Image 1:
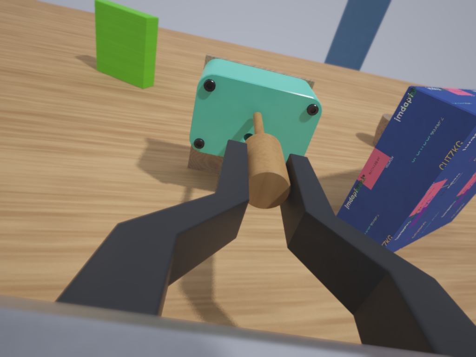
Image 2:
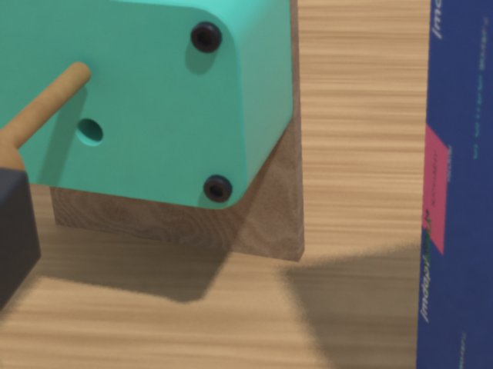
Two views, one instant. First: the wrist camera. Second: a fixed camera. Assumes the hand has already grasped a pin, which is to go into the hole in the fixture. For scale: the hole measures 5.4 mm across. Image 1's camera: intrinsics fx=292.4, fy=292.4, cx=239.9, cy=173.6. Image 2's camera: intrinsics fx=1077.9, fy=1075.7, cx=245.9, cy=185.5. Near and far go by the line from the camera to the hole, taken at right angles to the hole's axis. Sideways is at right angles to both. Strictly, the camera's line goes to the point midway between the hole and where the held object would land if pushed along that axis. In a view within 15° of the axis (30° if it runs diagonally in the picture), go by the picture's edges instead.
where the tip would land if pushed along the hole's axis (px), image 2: (83, 69)
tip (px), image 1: (257, 116)
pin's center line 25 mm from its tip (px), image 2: (11, 137)
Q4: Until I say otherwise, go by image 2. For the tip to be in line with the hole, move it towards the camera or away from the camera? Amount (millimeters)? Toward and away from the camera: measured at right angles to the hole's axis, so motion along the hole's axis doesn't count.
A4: away, 9.8 mm
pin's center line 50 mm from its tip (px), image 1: (264, 174)
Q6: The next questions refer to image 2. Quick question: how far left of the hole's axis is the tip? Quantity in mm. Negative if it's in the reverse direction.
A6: 8.8
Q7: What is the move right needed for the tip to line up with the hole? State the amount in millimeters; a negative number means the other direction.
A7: 8.8
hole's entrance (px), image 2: (89, 132)
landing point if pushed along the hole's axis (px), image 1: (257, 114)
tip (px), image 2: (80, 72)
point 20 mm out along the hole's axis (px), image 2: (38, 185)
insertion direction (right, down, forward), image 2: [0.32, -0.51, 0.80]
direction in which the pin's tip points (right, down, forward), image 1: [0.00, -0.56, 0.83]
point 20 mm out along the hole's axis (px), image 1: (249, 158)
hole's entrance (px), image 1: (248, 138)
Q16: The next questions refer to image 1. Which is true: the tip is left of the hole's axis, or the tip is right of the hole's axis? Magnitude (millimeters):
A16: right, 5.0 mm
